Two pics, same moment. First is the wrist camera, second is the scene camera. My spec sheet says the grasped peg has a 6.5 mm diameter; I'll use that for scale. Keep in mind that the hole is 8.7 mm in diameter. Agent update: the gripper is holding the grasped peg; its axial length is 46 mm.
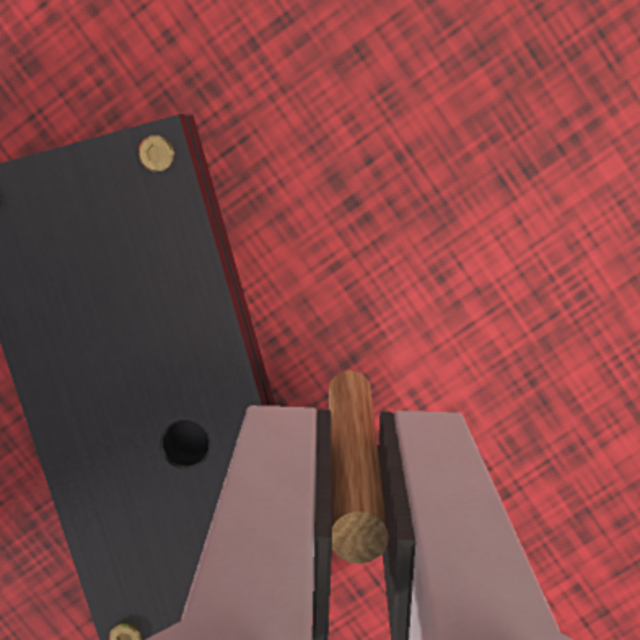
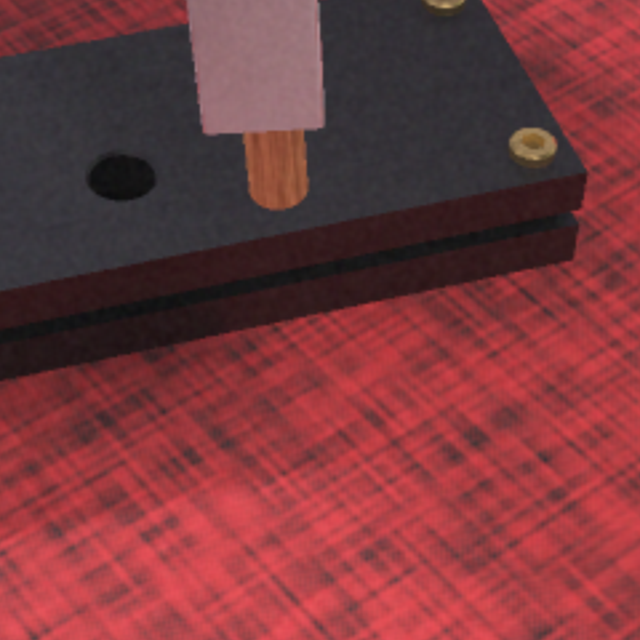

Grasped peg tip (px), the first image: (349, 390)
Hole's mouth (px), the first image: (185, 444)
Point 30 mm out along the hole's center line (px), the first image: (152, 506)
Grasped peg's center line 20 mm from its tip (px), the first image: (353, 442)
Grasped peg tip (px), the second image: (278, 188)
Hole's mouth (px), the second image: (122, 175)
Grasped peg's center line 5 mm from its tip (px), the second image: (275, 156)
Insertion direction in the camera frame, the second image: [0.00, 0.76, 0.65]
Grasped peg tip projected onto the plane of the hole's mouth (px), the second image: (273, 351)
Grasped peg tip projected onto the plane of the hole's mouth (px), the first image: (350, 351)
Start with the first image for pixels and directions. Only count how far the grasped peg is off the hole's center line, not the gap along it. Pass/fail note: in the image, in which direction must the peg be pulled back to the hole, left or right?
Left
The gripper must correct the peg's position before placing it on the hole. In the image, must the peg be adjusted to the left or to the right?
To the left
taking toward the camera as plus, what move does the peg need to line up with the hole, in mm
-26.6 mm
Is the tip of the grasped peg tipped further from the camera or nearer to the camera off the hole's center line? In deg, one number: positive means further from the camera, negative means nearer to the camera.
-4
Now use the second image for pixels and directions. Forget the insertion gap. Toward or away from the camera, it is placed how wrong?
Too much toward the camera
